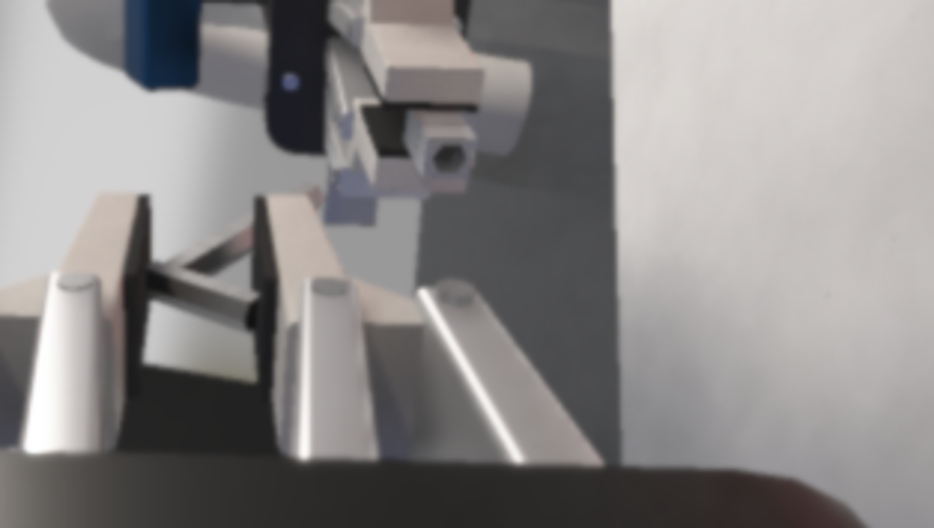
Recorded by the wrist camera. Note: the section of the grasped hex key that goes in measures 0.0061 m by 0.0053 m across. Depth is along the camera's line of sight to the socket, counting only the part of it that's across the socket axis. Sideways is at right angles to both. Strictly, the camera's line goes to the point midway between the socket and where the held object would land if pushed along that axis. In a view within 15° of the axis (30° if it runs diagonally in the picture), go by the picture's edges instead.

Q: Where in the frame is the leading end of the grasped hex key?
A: (311,195)

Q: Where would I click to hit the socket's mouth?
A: (449,159)

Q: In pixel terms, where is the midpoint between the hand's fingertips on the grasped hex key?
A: (201,248)

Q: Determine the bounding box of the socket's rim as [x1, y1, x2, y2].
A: [432, 144, 466, 173]

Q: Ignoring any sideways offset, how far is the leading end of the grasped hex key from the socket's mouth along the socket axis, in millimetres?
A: 2.3 mm

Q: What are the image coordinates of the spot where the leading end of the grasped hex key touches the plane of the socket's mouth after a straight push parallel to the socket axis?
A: (310,191)

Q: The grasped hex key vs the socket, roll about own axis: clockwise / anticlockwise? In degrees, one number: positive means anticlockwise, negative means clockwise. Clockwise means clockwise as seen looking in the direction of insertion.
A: +1

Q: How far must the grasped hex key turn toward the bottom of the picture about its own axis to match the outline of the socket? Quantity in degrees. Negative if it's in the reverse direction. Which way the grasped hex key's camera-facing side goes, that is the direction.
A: +1

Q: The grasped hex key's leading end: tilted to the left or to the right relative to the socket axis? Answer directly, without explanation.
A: Right

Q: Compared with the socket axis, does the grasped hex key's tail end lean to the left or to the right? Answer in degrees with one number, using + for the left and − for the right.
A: +29
